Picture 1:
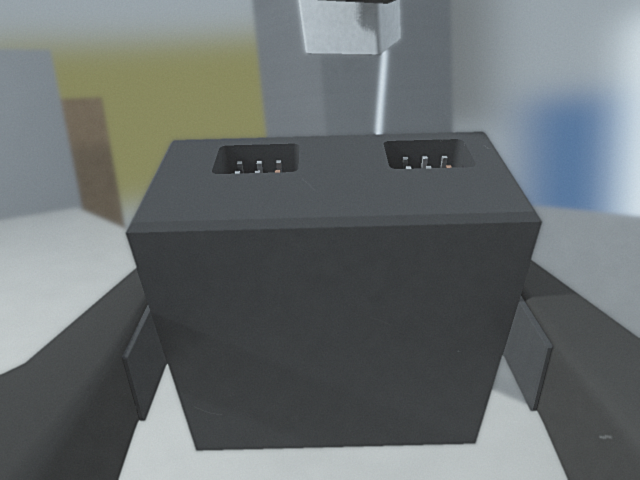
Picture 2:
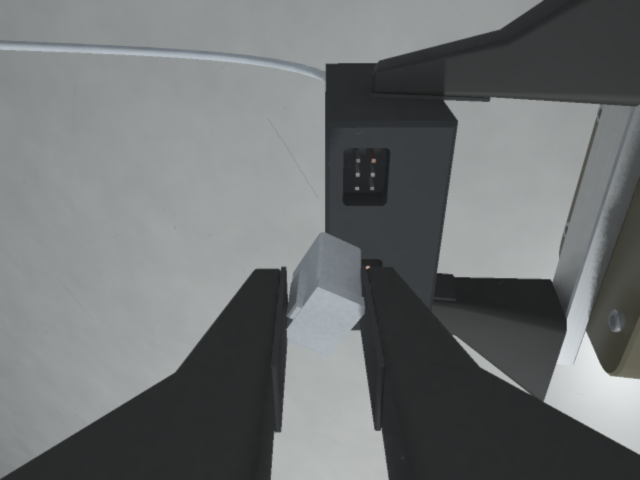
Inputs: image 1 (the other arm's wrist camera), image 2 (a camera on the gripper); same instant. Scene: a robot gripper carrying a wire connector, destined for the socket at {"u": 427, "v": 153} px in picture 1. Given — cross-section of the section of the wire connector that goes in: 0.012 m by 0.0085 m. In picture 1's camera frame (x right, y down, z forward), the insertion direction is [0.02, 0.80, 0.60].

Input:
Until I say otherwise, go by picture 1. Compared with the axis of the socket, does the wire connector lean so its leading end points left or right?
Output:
right
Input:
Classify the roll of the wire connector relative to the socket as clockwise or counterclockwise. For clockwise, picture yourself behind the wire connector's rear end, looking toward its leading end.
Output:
clockwise
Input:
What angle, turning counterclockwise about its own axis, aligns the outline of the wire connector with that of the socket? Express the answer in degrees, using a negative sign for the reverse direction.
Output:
+29
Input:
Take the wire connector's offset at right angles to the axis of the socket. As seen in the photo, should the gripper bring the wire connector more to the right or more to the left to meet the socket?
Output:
It should bring it more to the right.
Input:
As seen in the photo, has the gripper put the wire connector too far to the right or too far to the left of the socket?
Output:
It has put it too far to the left.
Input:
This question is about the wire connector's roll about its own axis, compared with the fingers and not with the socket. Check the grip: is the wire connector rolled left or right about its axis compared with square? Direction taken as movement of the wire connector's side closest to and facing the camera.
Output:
left
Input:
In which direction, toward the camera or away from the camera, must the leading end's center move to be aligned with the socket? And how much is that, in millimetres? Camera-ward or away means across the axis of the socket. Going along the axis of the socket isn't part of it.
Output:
6.1 mm toward
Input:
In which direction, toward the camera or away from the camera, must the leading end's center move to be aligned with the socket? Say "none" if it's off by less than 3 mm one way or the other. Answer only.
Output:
toward
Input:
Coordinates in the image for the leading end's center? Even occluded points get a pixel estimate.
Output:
[353, 47]
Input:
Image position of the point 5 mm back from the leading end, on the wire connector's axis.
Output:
[350, 10]
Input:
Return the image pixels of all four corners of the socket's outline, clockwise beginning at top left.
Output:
[382, 141], [462, 138], [477, 166], [389, 169]
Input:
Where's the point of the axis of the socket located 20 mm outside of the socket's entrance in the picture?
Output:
[444, 9]
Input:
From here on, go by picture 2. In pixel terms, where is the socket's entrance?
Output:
[365, 177]
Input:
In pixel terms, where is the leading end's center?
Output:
[326, 261]
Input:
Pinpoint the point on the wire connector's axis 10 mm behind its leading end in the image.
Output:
[324, 299]
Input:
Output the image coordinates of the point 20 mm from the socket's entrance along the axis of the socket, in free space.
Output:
[374, 228]
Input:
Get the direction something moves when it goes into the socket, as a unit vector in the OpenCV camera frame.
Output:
[0.01, -0.52, 0.86]
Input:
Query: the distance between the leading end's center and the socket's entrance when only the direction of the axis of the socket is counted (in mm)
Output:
13.5
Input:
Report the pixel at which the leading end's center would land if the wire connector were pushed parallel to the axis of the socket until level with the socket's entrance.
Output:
[326, 225]
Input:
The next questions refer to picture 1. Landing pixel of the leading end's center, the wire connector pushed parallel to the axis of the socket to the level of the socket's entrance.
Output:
[352, 132]
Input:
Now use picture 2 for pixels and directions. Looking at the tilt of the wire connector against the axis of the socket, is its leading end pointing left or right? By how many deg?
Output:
2° right
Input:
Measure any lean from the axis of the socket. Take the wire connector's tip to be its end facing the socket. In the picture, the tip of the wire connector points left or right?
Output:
right
